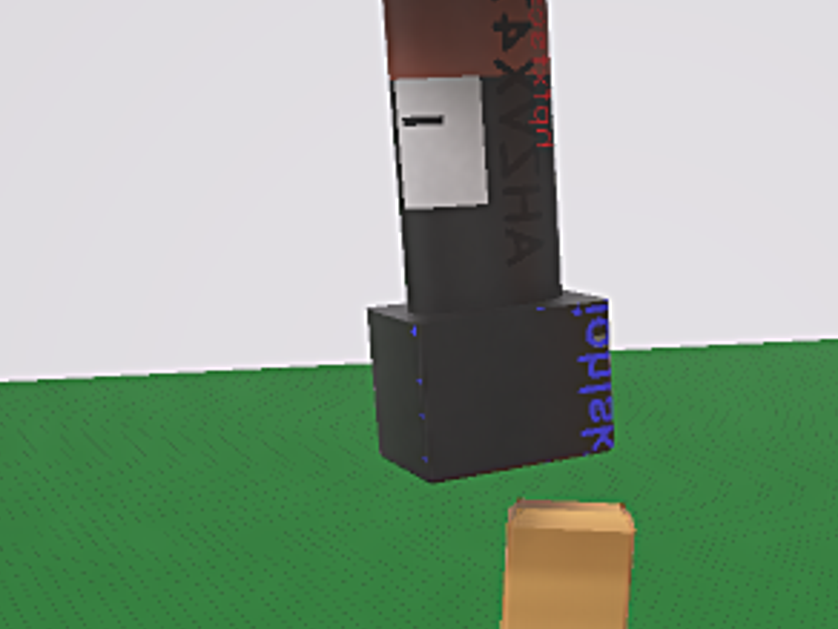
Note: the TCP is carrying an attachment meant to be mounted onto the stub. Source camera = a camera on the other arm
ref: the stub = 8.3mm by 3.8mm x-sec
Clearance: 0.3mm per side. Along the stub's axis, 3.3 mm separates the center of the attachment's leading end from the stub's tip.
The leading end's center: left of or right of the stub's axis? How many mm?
Left, 5.1 mm
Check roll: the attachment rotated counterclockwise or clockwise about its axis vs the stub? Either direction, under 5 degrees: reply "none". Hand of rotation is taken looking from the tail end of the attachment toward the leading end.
Counterclockwise
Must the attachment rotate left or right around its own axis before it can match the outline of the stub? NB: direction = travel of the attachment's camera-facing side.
Left
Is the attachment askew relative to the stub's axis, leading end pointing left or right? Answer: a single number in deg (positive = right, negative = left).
+7
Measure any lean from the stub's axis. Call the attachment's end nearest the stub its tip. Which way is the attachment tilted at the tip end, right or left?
Right
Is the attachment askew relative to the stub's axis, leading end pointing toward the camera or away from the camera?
Toward
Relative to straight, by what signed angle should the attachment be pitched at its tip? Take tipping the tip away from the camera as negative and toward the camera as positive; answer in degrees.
-2°
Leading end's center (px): (496, 454)
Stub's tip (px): (572, 506)
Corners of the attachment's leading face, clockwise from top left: (377, 457), (555, 426), (618, 451), (428, 486)
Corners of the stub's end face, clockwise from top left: (517, 496), (624, 502), (628, 515), (517, 509)
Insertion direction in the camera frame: [-0.07, 0.95, 0.30]
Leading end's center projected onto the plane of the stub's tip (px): (494, 502)
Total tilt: 7 degrees
